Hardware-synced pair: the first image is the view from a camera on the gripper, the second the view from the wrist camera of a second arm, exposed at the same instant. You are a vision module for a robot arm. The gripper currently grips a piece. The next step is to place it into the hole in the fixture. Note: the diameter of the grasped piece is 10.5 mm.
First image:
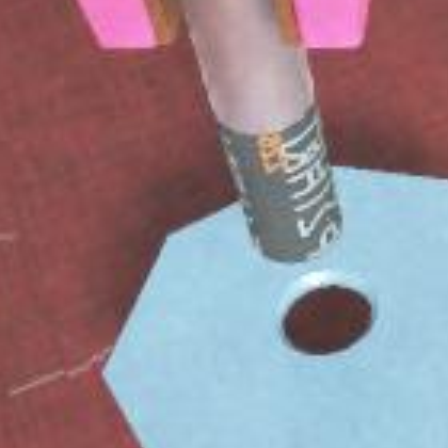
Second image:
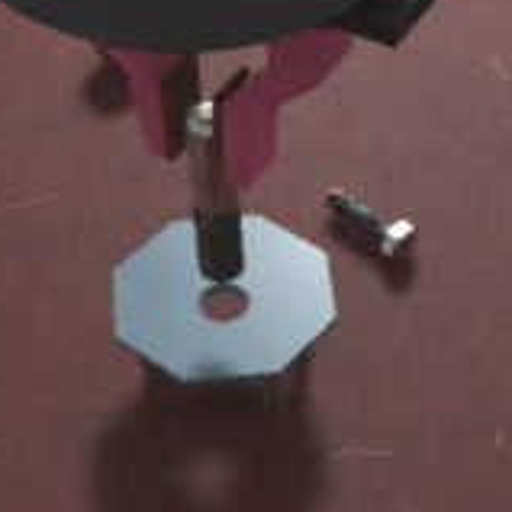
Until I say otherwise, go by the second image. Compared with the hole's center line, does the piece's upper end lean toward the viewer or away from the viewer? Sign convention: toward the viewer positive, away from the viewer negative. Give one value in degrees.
0
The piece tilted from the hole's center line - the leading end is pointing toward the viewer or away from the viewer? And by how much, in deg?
0°
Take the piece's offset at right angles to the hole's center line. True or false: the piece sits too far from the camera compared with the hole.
False
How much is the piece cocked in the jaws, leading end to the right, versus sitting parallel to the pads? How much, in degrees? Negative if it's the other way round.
0
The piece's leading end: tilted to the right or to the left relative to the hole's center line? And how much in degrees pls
0°
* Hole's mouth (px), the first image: [325, 311]
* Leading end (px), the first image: [297, 229]
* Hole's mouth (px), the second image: [223, 302]
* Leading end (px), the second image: [221, 267]
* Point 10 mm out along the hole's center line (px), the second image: [221, 273]
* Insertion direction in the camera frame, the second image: [-0.03, 0.63, 0.78]
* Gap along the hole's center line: 14.1 mm
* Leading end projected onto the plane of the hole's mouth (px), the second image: [225, 309]
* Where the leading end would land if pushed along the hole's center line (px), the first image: [316, 301]
